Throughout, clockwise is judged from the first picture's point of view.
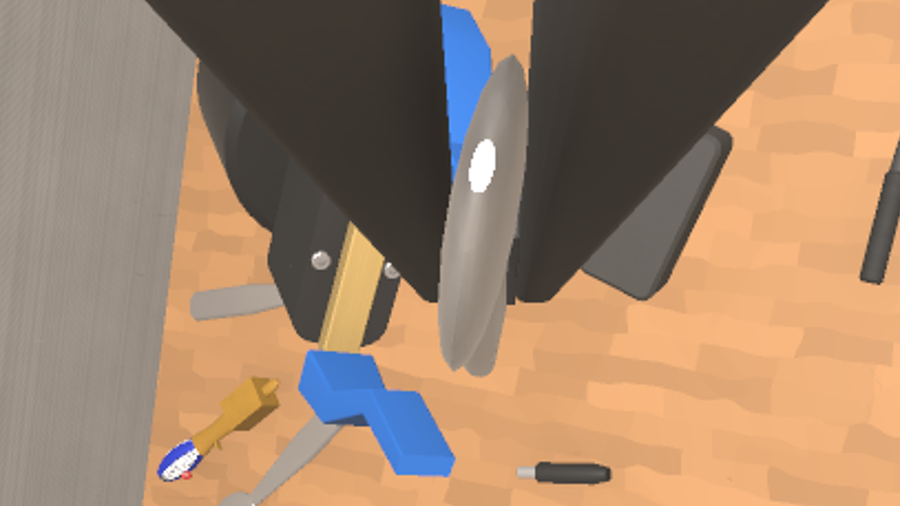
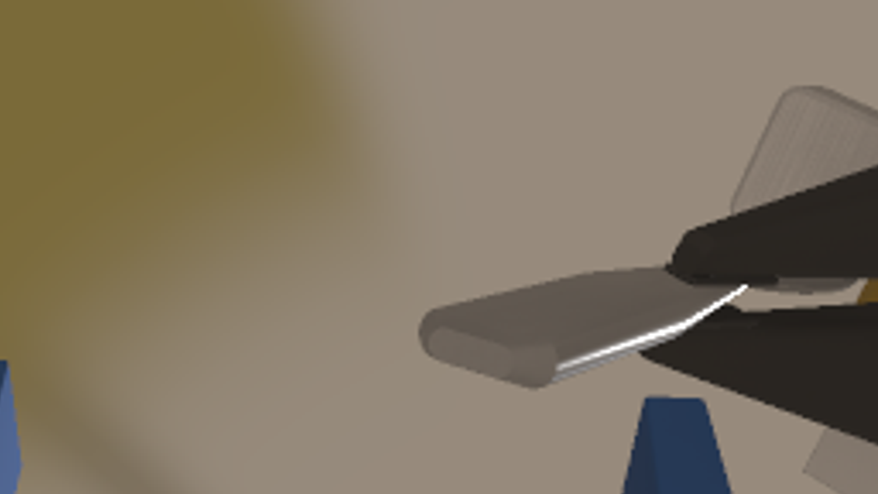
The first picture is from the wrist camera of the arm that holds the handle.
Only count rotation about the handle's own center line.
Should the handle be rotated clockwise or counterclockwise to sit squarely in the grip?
counterclockwise
